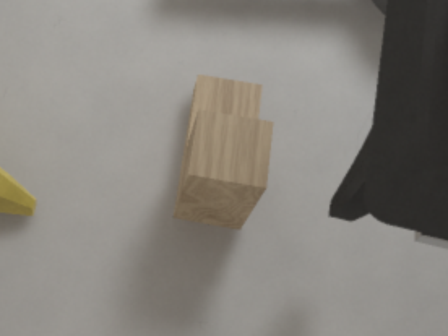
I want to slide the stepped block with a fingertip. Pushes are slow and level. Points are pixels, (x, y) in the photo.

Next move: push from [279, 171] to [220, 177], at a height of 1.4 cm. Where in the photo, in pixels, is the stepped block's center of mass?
[220, 157]

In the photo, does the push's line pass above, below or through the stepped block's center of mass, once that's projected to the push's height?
Below it

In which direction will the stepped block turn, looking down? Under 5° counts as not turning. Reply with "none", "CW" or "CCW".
CW
